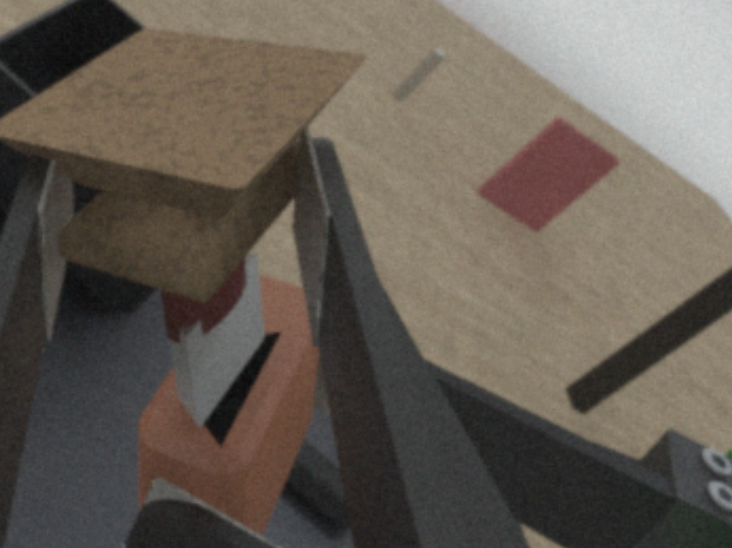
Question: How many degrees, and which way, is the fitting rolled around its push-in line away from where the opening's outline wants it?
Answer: 6° clockwise.
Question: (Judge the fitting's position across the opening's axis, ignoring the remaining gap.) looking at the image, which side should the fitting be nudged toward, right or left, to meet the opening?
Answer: right
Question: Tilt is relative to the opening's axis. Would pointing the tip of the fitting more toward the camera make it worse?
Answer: Yes
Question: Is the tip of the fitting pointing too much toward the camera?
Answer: Yes
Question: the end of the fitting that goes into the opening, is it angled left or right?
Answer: right
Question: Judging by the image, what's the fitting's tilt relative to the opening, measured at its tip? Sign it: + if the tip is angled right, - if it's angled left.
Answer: 7°
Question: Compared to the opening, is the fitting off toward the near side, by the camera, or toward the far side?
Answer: Toward the near side, 0.9 mm.
